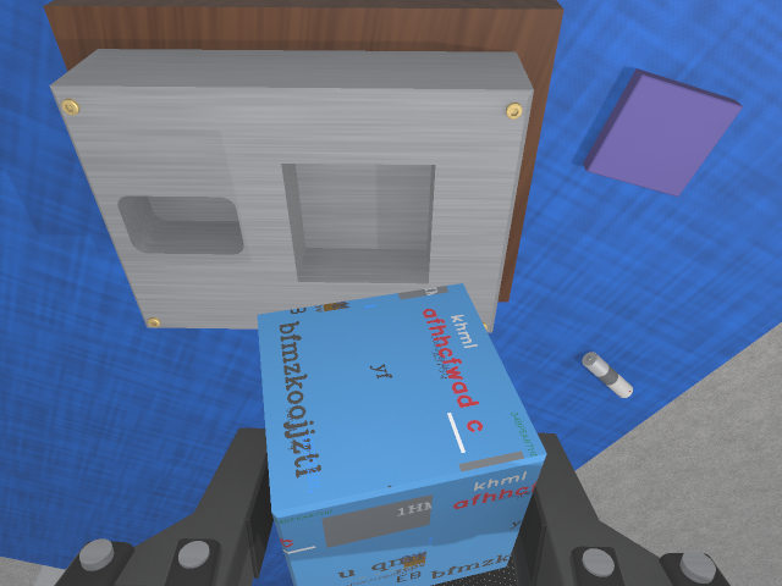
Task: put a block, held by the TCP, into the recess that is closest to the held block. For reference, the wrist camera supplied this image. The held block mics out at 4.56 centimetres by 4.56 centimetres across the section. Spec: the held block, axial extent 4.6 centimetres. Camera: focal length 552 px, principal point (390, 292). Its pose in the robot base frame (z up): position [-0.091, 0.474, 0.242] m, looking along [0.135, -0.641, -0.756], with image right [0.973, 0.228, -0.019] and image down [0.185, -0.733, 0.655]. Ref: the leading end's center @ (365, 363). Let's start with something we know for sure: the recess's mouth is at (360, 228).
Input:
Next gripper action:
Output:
Tilt the block's tail end 14 deg to the left, pivoting on its leading end. Shift the block 4.9 mm to the left and 9.2 mm away from the viewer. Then guide it straight in.
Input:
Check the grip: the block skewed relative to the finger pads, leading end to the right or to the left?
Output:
left
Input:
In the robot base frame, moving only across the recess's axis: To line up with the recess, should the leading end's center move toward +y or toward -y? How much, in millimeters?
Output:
9.8 mm -y
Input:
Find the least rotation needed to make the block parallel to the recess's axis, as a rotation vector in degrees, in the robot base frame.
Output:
[2, -14, 0]
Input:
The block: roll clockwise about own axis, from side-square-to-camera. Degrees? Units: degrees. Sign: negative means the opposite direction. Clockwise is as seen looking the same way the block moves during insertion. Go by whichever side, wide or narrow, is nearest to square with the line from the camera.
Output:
+8
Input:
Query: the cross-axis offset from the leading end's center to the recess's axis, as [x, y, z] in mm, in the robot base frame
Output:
[-3.7, -9.8, 0.0]
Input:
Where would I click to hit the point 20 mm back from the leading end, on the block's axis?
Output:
(382, 431)
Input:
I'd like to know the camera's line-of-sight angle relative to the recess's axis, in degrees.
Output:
34
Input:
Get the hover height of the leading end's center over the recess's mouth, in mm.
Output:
71.6
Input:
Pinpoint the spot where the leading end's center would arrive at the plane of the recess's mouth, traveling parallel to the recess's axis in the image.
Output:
(376, 207)
